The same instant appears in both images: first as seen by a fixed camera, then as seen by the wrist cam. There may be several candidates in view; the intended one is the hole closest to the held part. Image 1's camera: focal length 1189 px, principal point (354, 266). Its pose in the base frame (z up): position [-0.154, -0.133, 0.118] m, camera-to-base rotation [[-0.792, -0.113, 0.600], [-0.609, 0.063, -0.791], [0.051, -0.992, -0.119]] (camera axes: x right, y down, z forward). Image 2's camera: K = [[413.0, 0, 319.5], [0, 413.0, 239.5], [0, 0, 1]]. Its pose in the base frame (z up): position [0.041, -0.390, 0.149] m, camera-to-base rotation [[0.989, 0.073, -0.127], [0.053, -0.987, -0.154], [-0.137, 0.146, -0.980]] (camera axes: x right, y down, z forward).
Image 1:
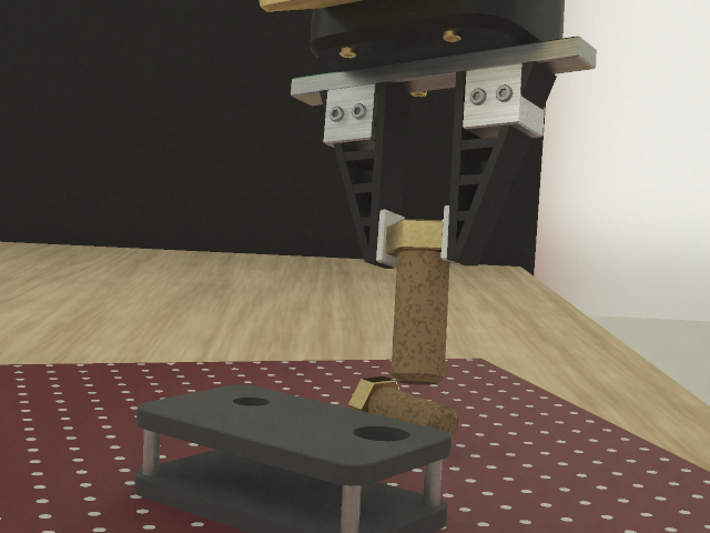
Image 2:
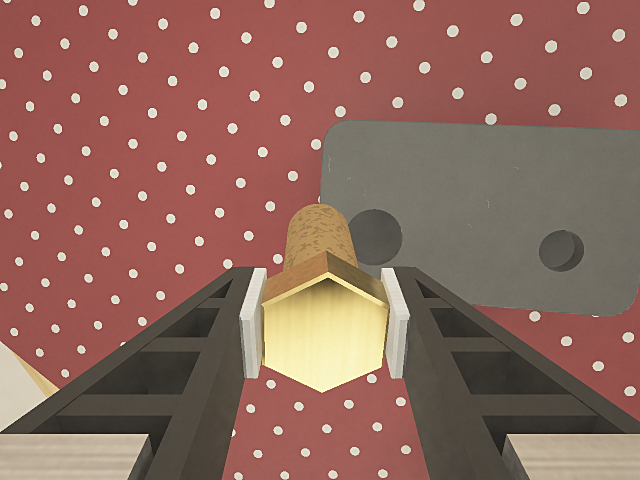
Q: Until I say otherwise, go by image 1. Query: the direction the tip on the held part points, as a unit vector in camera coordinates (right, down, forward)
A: [-0.06, 0.98, -0.18]

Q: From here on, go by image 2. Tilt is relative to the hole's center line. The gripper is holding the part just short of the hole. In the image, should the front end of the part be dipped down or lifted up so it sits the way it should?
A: down

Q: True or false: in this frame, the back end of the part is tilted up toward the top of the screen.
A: False

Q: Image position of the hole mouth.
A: (373, 237)

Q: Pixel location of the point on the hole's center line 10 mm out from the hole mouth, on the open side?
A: (373, 243)

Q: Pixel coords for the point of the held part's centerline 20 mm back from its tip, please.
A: (320, 265)

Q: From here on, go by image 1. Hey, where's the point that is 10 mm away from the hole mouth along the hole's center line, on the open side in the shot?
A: (383, 399)

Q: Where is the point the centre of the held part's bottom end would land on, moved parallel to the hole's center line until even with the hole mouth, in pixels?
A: (413, 445)

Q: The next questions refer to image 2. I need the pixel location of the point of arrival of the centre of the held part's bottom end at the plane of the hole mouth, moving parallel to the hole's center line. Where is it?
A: (326, 222)

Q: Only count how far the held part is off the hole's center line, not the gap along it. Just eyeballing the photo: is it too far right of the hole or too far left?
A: It's too far left.

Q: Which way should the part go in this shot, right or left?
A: It should go right.

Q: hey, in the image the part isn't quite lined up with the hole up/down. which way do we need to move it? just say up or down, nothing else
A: down

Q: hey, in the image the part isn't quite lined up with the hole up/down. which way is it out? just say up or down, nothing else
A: up

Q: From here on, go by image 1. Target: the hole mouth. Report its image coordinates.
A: (381, 433)

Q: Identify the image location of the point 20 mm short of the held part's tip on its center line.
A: (420, 311)

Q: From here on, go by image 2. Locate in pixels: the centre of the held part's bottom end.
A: (318, 229)

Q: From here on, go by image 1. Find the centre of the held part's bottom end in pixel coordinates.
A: (417, 382)

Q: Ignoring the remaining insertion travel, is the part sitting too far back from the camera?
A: No.

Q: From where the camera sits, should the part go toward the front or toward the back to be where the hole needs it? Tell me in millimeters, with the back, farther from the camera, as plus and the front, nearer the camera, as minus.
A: +11 mm
